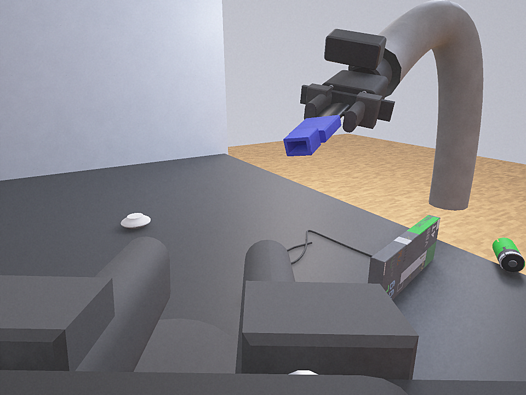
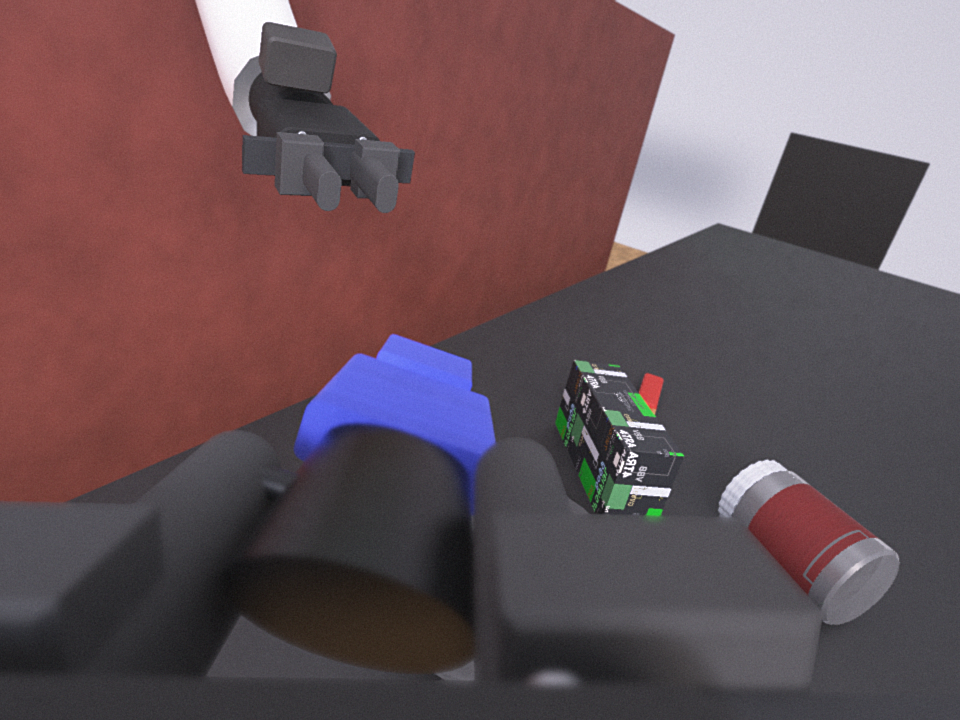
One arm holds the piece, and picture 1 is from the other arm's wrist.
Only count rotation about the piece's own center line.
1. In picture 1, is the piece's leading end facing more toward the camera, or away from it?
Toward

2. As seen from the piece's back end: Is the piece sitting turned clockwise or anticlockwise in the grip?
Clockwise
